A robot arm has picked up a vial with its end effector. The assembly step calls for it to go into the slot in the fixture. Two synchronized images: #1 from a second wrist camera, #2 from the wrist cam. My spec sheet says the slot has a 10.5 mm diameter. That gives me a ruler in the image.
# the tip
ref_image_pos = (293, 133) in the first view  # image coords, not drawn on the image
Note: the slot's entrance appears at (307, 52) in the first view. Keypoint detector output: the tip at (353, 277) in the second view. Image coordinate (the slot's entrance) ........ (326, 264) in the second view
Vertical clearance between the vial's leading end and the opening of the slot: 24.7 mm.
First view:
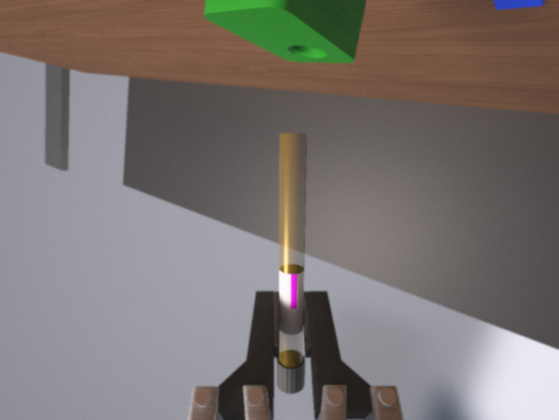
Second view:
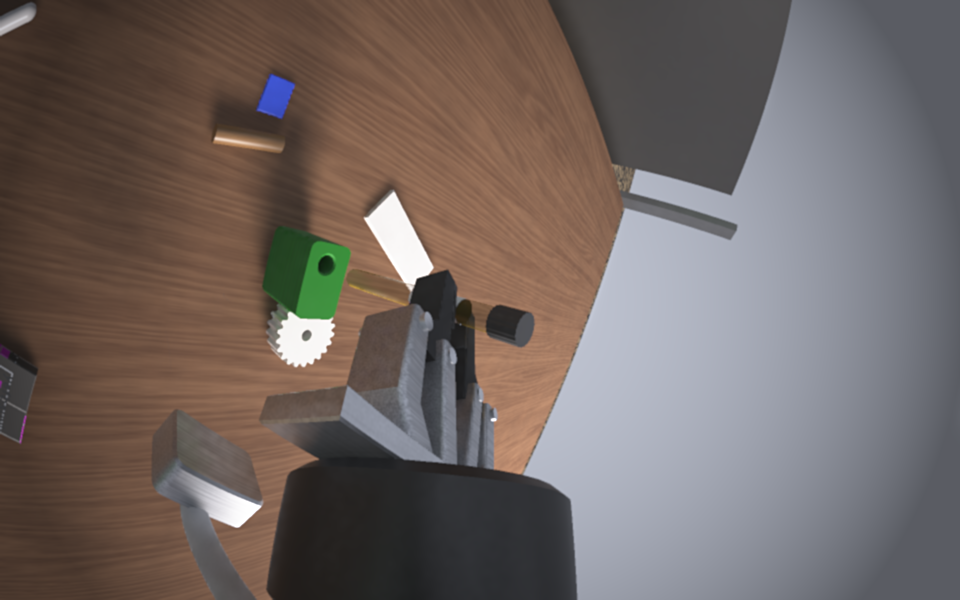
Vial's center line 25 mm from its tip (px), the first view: (292, 207)
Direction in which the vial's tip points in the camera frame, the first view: [0.00, -0.97, -0.24]
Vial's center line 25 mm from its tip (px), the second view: (383, 286)
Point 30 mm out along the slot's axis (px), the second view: (360, 280)
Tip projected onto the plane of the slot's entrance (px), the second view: (326, 264)
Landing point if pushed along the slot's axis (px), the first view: (307, 52)

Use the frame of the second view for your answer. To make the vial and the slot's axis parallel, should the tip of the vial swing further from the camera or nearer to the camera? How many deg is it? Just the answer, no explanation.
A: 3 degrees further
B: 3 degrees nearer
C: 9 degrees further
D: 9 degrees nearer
D

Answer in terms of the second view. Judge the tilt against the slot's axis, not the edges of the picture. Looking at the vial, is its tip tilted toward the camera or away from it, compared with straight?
away

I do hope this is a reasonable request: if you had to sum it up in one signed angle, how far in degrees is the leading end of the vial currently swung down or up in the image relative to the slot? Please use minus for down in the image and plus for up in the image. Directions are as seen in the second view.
-4°

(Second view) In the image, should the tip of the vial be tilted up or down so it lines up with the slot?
up

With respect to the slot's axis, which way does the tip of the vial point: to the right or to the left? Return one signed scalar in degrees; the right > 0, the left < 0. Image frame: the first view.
-10
